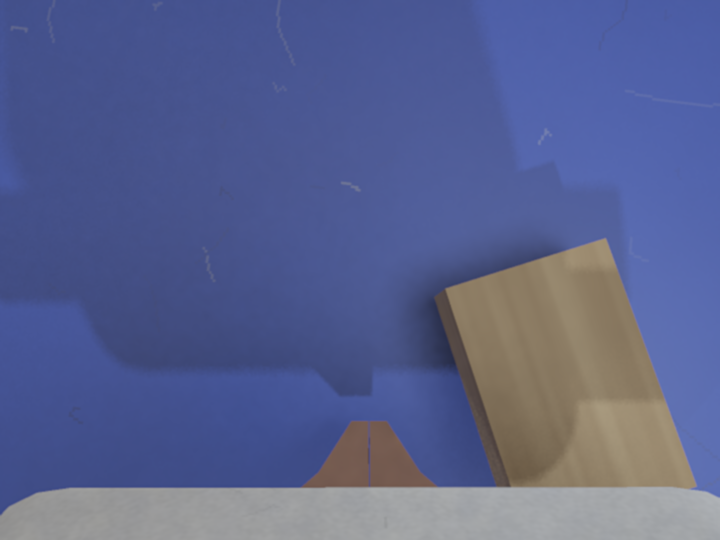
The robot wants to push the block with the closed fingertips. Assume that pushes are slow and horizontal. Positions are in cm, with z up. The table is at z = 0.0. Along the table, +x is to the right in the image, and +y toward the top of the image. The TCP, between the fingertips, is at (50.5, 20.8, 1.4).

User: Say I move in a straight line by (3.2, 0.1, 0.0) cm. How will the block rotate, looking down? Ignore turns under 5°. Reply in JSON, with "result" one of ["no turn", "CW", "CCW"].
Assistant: {"result": "CCW"}

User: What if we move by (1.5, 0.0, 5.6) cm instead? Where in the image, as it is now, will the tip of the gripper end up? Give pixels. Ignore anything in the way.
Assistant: (506, 520)

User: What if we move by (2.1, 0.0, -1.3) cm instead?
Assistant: (465, 433)
